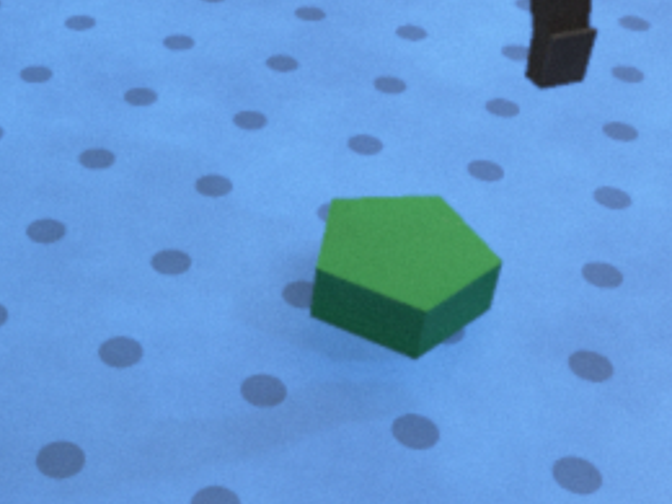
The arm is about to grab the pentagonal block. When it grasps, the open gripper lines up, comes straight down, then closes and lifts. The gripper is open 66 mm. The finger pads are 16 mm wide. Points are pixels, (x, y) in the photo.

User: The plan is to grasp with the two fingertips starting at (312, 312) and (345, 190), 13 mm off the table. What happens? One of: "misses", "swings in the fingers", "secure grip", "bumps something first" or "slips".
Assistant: secure grip
